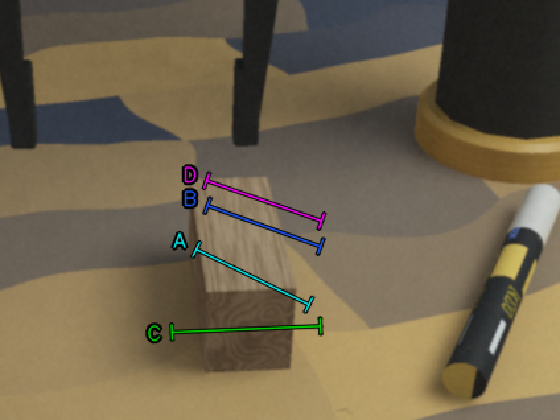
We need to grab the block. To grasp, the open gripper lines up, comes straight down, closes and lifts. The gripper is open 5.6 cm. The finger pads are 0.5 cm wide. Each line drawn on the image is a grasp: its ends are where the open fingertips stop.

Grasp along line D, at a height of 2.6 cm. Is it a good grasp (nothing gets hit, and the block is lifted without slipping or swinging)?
No
